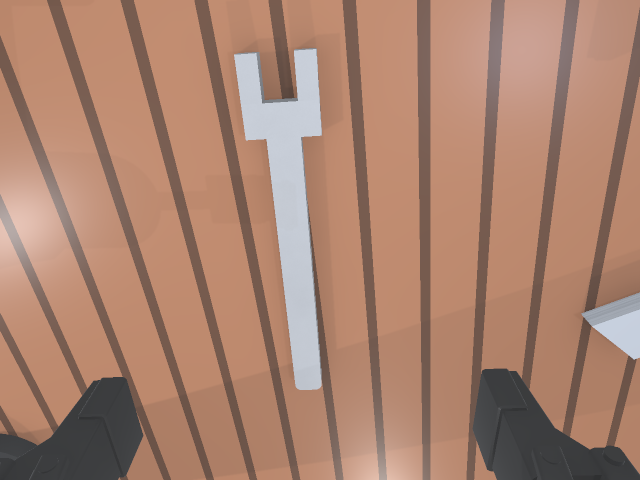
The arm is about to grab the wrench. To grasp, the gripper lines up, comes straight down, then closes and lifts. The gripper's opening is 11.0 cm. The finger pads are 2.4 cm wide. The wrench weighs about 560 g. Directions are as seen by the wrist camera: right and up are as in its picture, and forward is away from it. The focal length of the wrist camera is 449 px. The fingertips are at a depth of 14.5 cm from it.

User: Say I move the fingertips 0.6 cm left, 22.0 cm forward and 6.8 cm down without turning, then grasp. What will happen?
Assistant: It swings in the fingers, since they grip too far from its center of mass.

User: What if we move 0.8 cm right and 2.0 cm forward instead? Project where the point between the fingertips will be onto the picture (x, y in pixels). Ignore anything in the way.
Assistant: [327, 383]

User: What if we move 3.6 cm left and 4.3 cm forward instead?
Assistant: [221, 366]
